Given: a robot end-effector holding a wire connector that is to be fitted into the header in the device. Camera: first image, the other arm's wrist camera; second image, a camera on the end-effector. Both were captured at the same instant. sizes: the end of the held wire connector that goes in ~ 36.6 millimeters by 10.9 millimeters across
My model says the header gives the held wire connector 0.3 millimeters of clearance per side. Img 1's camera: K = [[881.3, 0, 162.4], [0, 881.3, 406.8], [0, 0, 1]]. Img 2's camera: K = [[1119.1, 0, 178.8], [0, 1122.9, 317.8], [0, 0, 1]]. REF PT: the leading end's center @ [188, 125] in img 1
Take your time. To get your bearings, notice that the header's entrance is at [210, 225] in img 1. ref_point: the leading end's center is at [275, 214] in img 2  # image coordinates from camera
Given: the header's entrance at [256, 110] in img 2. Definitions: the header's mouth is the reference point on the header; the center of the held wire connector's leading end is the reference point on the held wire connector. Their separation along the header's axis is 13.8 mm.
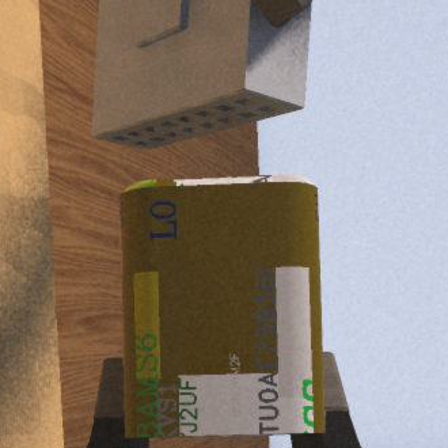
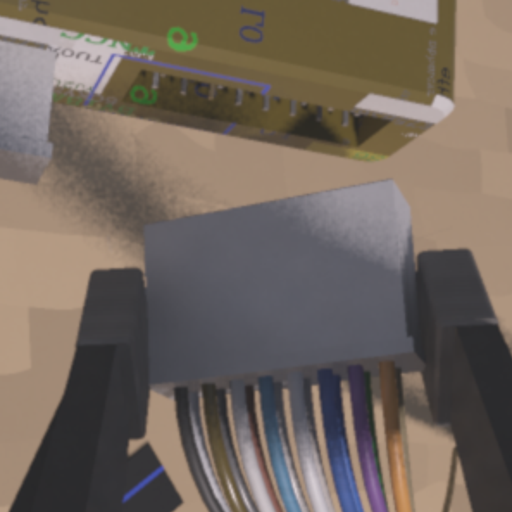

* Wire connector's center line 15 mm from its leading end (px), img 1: [195, 21]
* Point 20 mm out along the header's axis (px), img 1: [207, 95]
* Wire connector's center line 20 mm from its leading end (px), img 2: [282, 349]
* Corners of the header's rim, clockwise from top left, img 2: [141, 69], [393, 120], [357, 147], [120, 101]
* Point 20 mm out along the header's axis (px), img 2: [247, 245]
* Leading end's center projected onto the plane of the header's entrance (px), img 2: [280, 124]
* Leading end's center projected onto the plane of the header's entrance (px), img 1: [191, 217]
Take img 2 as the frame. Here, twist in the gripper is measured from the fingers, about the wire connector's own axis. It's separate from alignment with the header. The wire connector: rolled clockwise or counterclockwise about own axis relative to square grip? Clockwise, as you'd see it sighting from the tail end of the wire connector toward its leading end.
Counterclockwise
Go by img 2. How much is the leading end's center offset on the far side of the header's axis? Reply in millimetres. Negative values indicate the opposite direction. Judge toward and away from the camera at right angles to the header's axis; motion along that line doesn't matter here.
4.4
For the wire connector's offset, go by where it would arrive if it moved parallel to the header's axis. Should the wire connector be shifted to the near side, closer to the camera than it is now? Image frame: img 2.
Yes
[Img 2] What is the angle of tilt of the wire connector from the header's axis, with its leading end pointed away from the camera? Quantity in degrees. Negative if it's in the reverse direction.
3
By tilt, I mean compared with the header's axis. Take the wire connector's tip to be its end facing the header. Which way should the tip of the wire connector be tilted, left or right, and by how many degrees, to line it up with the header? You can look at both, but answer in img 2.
Right, 6 degrees
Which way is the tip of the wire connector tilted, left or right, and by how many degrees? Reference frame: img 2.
Left, 6 degrees
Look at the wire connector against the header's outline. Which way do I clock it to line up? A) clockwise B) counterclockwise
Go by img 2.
A
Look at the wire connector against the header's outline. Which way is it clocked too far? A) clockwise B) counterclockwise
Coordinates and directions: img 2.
B
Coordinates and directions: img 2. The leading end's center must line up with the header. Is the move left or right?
Left
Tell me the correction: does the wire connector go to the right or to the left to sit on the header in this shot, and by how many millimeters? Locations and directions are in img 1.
To the right, 2.9 millimeters
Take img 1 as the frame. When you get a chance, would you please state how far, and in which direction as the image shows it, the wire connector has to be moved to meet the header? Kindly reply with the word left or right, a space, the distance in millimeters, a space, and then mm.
right 2.9 mm
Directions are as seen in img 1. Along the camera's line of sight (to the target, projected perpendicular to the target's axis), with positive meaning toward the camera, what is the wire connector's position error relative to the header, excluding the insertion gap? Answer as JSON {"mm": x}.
{"mm": 4.9}
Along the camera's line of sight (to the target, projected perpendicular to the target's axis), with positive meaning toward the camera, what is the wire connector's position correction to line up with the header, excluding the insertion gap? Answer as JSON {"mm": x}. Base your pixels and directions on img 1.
{"mm": -4.9}
